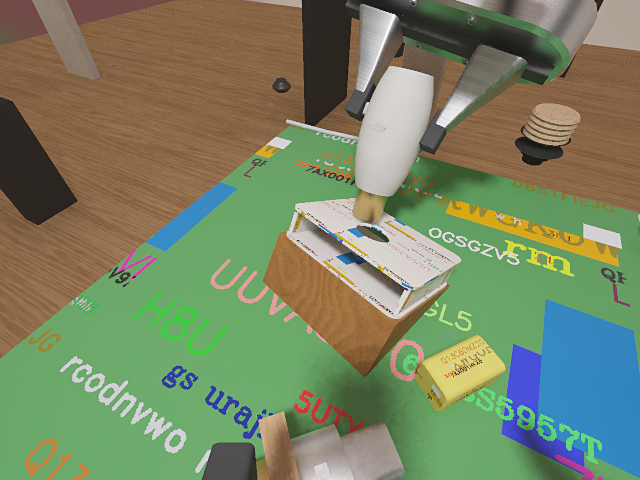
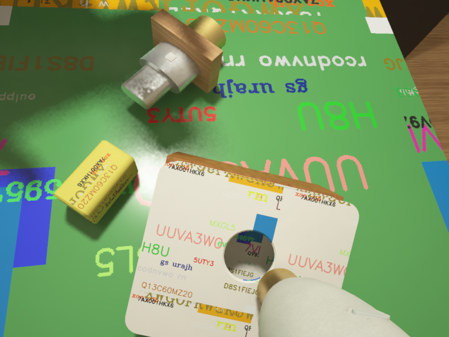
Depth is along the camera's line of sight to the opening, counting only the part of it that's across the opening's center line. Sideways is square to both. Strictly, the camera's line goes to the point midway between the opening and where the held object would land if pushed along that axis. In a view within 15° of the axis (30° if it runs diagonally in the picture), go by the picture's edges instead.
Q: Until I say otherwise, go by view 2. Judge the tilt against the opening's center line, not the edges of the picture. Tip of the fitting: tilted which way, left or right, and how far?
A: 5° to the left
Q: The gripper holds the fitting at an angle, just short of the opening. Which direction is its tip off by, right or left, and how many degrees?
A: Left, 5 degrees
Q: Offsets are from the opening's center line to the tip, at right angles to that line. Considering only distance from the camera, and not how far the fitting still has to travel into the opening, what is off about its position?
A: It is too far from the camera
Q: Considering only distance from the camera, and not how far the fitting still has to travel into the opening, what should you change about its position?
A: Move it closer to the camera
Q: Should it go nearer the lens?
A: Yes
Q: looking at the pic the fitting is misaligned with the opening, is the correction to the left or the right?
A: to the left
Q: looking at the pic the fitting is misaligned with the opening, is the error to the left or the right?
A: to the right
